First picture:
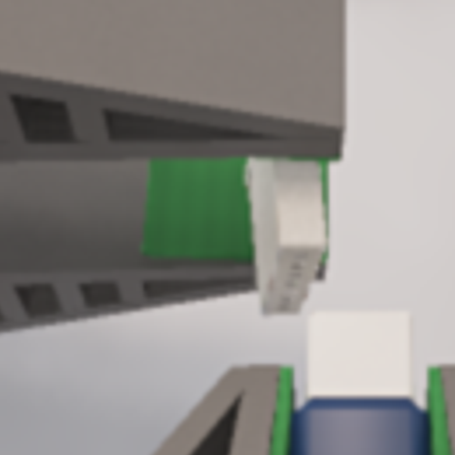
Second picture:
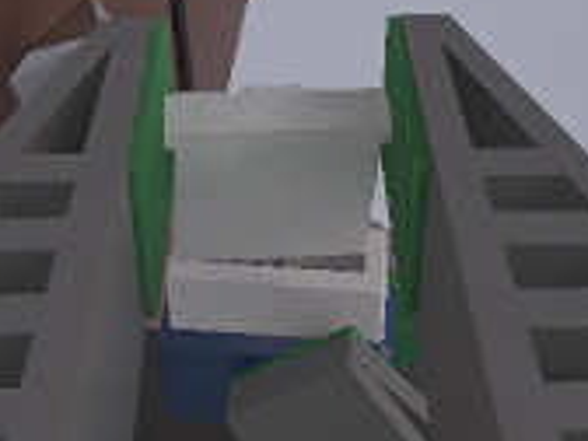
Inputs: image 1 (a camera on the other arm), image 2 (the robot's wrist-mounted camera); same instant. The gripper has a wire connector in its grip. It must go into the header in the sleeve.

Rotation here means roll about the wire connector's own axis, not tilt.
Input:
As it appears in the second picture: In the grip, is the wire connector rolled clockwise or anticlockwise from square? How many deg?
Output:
anticlockwise, 5°
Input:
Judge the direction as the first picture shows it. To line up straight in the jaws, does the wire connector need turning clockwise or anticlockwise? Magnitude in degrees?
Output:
anticlockwise, 5°
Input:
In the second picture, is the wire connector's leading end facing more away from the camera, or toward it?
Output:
away
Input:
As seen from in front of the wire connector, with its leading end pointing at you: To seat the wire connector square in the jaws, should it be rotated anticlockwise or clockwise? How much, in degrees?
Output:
anticlockwise, 5°
